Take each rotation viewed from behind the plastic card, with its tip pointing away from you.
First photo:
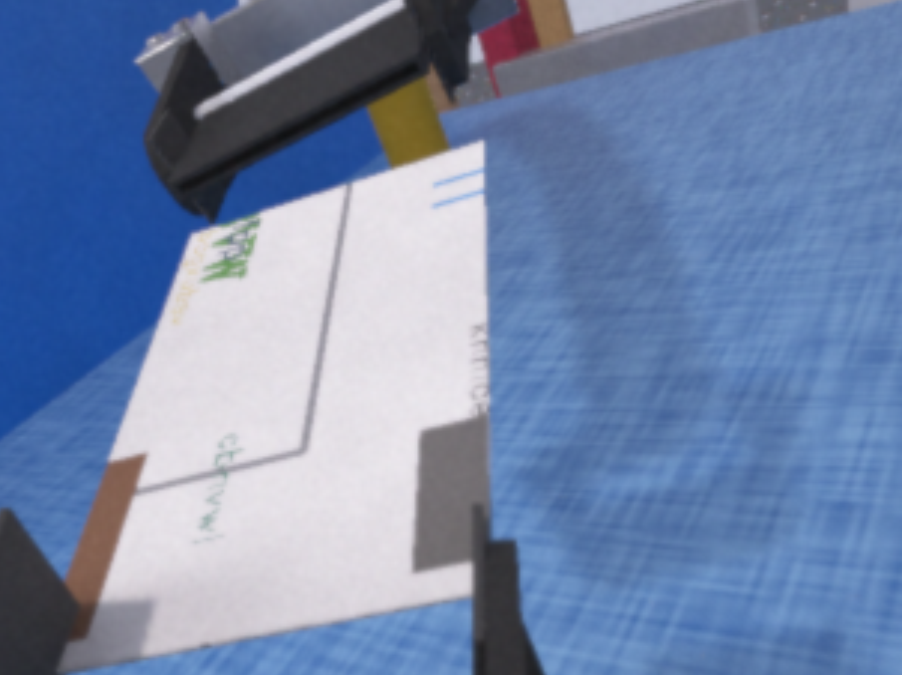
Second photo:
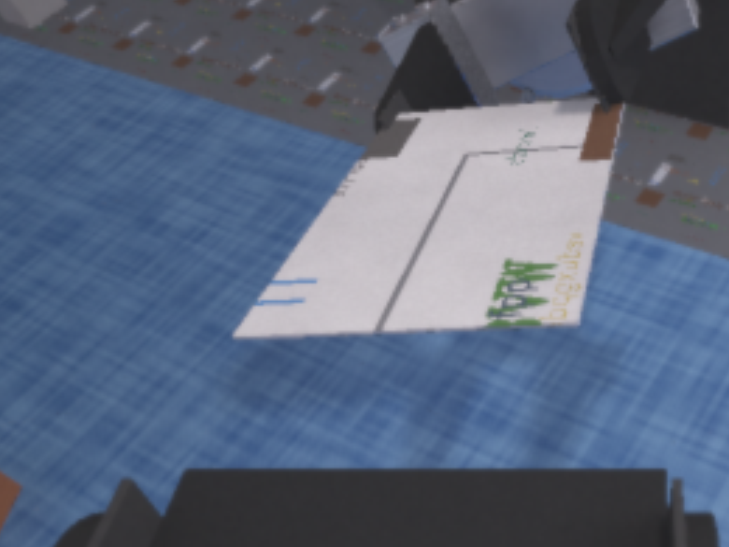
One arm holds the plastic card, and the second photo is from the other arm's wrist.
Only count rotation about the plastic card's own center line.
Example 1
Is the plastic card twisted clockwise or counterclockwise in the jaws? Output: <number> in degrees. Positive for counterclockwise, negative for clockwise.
18
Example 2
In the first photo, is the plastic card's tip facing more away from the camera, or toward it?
Away
